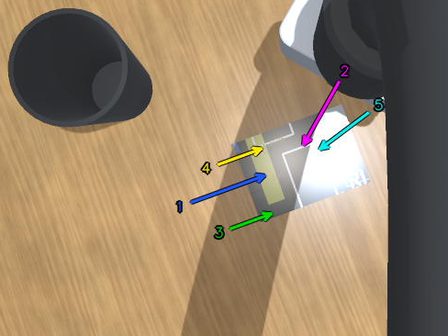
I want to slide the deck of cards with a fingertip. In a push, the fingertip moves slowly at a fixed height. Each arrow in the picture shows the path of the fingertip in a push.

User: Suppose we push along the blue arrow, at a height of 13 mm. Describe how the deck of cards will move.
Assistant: It slides along with almost no turn.
